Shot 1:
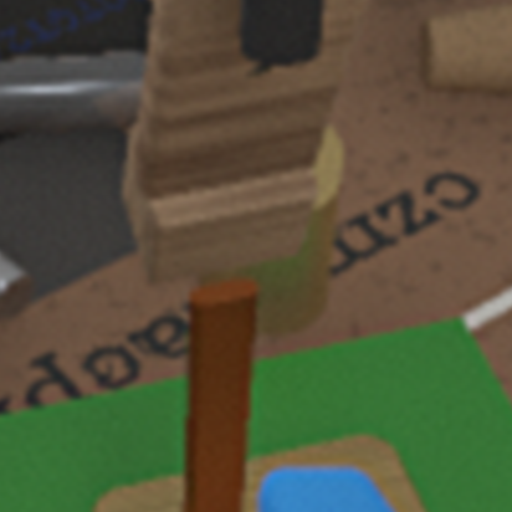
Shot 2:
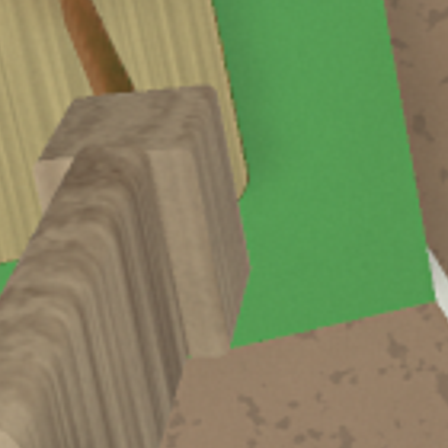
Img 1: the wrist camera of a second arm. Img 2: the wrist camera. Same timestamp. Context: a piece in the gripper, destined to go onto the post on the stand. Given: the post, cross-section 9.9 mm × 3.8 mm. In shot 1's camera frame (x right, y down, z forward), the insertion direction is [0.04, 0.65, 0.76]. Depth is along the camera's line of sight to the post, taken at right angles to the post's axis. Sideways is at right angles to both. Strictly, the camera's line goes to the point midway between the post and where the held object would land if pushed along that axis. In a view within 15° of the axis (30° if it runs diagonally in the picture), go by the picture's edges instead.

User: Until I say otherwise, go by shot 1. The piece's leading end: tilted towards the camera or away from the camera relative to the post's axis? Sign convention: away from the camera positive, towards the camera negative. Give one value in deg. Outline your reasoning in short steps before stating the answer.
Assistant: If it were straight, the piece would be seen about 48° from end-on
It's seen about 29° from end-on
Its rear end leans 48 - 29 = 19° towards the camera, so its leading end points away from the camera
Answer: +19
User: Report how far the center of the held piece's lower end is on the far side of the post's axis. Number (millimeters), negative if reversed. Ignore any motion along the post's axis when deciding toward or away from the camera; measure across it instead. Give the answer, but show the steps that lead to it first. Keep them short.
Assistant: Shot 1: leading end at x=210, y=221, post at x=223, y=291
Shot 2: leading end at x=160, y=186, post at x=143, y=157
Let g be the gap along the axis, d the offset away from shot 1's camera, and s the offset to the right in shot 1
s ≈ -2.2 mm
In shot 1 it looks 9.3 mm out along the axis: 0.72 g + 0.7 d = 9.3
In shot 2 it looks 0.4 mm across the axis (right is positive): 0.87 d - 0.5 s = 0.4
Solving: g = 13.7 mm, d = -0.8 mm
Answer: -0.8
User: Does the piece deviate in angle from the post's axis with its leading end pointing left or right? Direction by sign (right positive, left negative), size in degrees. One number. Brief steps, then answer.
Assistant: Leading end at x=210, y=221
30 mm back along its center line: x=238, y=100
If it were straight, that would be at x=217, y=37
The difference has a component of 23.0 px right
At about 8.33 px/mm, that's 23.0 / 8.33 = 2.8 mm
Its rear end leans asin(2.8 / 30) = 5° that way, so its leading end points left
Answer: -5
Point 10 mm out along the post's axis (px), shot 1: x=226, y=238
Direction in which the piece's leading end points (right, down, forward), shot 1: [-0.03, 0.36, 0.93]
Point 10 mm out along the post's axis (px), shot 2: x=159, y=192
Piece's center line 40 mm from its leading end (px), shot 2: x=75, y=395
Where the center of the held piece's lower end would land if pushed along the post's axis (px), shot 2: x=138, y=138
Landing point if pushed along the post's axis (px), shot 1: x=207, y=295
